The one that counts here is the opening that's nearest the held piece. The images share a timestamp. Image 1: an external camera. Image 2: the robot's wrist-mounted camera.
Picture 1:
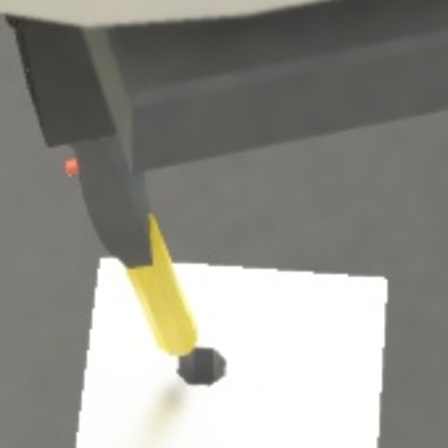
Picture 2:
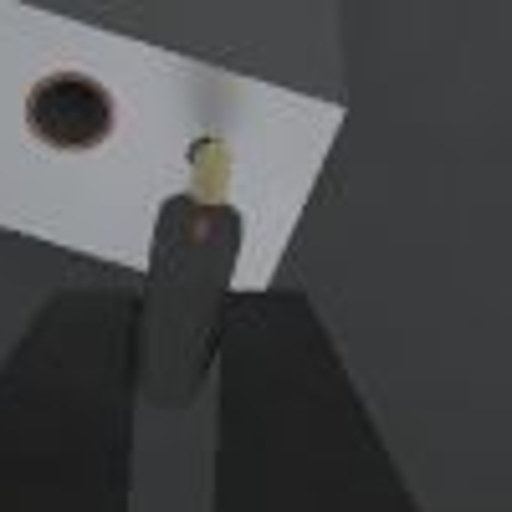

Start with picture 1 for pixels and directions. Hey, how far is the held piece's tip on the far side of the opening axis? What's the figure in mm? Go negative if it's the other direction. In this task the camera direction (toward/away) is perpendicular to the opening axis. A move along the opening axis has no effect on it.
0.1

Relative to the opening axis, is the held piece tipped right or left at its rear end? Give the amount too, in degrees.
13° left

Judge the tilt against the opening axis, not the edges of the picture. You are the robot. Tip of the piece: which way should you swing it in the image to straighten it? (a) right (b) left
b

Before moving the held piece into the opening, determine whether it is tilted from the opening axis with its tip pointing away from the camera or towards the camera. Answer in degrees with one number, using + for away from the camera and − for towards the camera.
6
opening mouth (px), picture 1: (201, 365)
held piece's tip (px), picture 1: (178, 338)
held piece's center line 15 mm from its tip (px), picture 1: (138, 241)
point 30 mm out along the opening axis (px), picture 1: (207, 130)
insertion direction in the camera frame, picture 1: [0.00, 0.66, 0.75]
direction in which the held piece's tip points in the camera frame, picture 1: [0.22, 0.57, 0.79]
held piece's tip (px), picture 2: (213, 158)
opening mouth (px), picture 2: (208, 156)
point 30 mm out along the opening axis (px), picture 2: (198, 342)
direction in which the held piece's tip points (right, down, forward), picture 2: [0.03, -0.13, 0.99]
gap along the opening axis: 3.5 mm
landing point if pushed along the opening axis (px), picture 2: (214, 139)
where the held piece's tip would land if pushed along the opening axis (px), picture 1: (178, 364)
